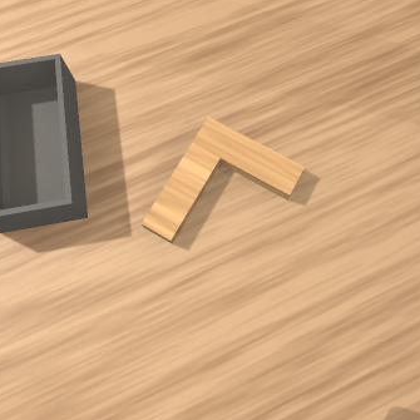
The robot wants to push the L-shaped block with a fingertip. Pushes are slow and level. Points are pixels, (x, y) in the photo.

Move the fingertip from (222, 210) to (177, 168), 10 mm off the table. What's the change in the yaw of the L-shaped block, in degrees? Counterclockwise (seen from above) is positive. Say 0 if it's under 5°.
-22
